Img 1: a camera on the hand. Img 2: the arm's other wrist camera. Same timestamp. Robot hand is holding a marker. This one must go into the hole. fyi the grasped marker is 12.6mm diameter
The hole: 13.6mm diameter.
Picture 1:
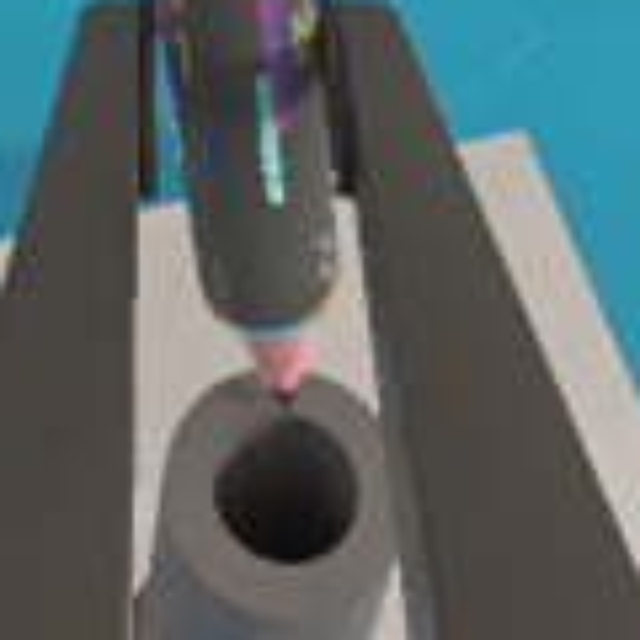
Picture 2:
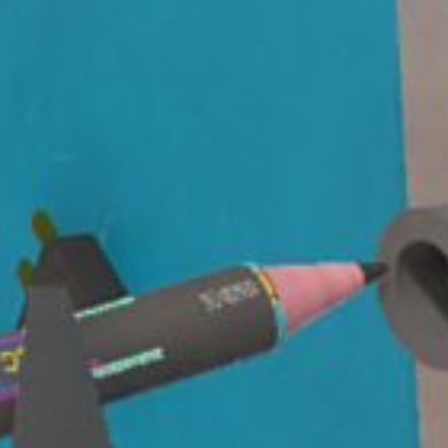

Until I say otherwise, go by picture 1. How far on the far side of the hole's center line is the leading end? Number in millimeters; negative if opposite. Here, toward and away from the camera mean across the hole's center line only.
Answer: 7.0

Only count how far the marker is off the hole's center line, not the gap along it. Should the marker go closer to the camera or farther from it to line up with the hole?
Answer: Closer

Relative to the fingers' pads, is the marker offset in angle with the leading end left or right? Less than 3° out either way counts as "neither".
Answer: right

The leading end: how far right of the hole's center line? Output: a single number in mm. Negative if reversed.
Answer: -1.6

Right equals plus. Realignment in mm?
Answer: 1.6 mm

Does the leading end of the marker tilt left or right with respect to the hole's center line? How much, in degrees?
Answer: right, 10°

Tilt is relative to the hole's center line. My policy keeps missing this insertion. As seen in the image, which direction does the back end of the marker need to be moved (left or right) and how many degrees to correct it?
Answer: Right, 10 degrees

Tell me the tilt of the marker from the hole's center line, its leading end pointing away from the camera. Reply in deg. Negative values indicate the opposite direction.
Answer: -1

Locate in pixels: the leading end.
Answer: x=285, y=402

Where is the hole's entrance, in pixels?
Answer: x=285, y=487

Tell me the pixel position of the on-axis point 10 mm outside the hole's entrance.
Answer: x=297, y=435

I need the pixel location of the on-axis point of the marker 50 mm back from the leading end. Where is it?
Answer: x=242, y=64

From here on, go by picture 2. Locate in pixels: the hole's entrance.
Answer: x=427, y=288

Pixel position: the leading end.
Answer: x=386, y=266

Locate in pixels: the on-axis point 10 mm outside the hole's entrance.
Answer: x=371, y=298

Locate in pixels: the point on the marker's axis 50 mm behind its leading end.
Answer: x=74, y=363

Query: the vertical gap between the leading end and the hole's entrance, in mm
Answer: 1.3 mm

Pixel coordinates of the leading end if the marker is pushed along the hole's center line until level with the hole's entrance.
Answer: x=393, y=265

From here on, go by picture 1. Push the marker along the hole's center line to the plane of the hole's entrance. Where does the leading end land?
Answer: x=284, y=409
